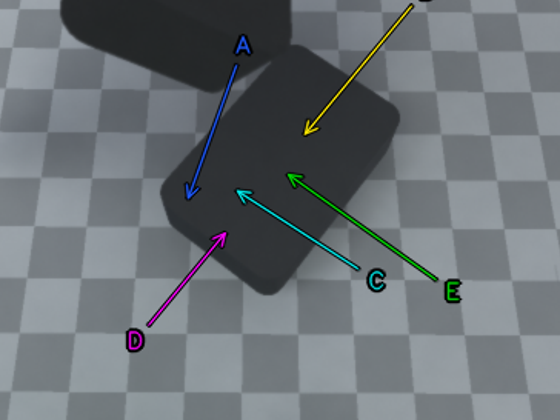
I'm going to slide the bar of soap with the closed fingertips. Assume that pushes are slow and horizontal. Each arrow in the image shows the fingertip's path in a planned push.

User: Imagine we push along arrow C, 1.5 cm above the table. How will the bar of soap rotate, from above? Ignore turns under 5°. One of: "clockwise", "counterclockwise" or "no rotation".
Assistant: clockwise
